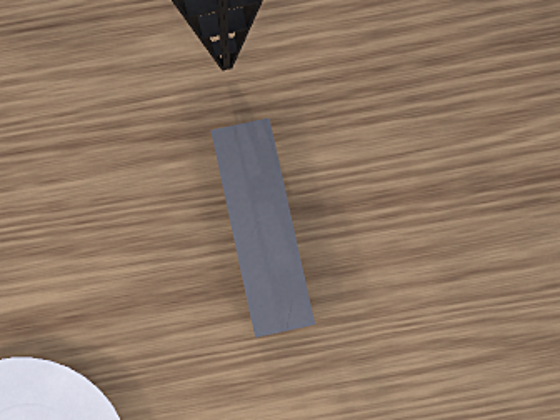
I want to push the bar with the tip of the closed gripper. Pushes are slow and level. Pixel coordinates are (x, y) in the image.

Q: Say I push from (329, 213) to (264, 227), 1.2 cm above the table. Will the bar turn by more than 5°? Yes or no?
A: No
